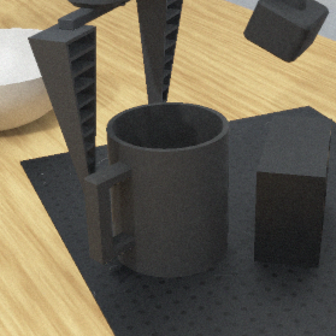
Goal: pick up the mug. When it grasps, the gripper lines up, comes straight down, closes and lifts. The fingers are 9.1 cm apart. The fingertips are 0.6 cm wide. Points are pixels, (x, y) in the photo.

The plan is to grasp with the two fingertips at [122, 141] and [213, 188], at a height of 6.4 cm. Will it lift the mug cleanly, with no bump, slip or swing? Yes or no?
Yes
